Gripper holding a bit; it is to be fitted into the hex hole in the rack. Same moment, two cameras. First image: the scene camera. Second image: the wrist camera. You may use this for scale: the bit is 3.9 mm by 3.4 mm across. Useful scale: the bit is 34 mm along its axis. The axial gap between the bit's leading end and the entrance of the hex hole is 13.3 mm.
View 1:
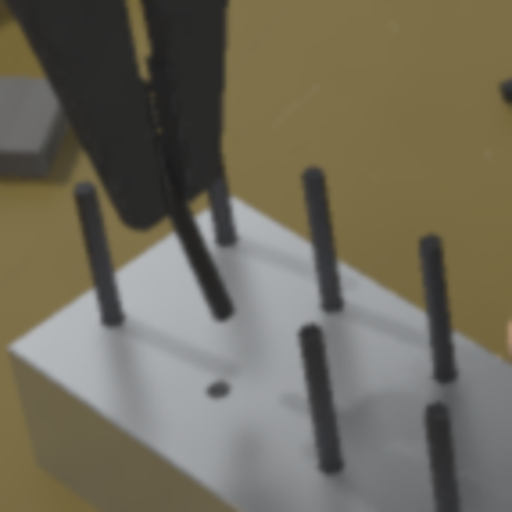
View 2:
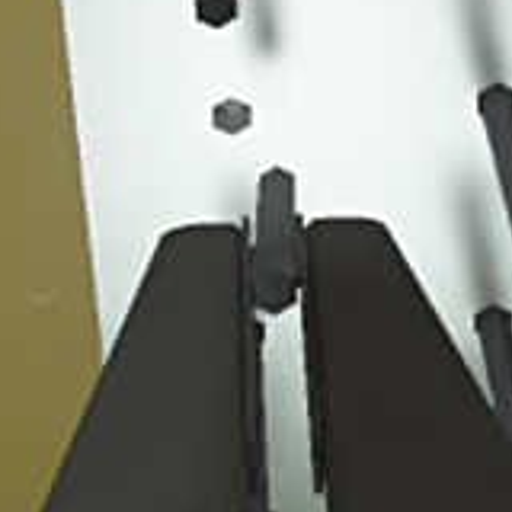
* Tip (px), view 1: (225, 316)
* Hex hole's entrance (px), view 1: (218, 389)
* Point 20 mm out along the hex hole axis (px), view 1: (201, 300)
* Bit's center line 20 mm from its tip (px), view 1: (180, 214)
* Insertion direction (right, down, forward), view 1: [0.07, 0.78, 0.62]
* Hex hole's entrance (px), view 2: (231, 116)
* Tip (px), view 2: (277, 184)
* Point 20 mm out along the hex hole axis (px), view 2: (234, 228)
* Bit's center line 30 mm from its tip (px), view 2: (274, 276)
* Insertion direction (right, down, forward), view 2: [0.04, -0.49, 0.87]
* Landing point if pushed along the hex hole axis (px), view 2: (273, 113)
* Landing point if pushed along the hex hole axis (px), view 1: (236, 375)
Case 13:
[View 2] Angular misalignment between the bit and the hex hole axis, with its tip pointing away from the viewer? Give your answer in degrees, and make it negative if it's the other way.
18.8
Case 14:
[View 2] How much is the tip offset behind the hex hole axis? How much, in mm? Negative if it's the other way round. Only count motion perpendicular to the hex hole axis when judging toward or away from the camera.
-0.2
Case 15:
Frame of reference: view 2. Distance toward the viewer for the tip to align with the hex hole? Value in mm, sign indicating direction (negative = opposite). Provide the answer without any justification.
-0.2
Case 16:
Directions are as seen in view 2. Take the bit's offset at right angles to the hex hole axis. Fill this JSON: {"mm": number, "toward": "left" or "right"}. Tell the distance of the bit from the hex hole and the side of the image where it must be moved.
{"mm": 4.1, "toward": "left"}
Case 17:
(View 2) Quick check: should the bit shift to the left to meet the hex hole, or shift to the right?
It should shift to the left.
